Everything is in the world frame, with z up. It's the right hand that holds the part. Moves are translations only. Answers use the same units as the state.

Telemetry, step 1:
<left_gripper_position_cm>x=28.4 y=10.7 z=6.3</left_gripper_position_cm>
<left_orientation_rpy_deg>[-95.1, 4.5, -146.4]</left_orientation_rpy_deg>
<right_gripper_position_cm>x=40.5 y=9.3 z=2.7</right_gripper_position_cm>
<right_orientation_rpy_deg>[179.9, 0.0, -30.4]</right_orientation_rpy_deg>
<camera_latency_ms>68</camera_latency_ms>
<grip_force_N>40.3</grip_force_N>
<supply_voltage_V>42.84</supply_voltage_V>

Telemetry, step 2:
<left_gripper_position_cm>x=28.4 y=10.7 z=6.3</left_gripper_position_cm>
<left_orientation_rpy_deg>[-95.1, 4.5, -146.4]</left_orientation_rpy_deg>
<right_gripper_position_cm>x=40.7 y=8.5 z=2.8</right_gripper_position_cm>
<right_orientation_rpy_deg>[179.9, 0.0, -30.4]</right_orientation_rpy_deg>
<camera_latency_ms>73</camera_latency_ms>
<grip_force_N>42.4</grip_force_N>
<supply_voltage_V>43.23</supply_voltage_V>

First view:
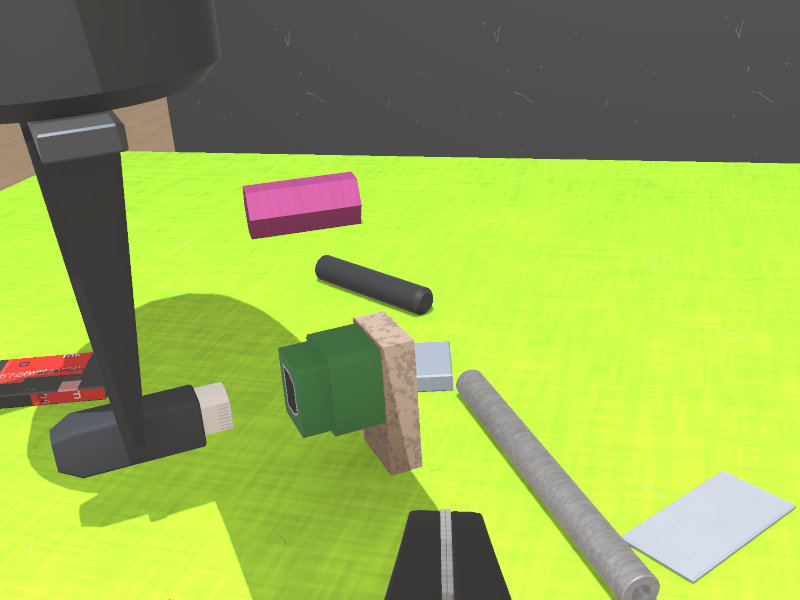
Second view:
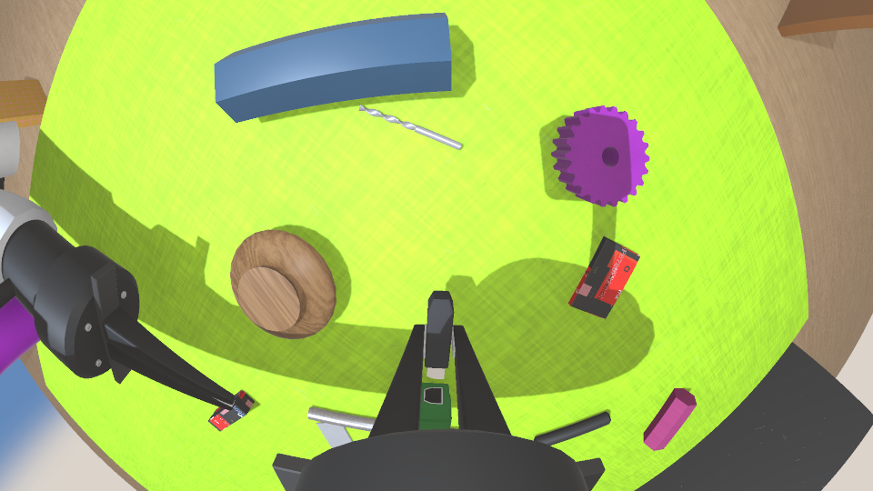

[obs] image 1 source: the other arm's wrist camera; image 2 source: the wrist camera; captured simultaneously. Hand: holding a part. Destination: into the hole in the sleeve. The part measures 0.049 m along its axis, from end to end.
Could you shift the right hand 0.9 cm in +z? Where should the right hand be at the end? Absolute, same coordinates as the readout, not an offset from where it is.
x=40.7 y=8.5 z=3.7

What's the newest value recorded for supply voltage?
43.23 V
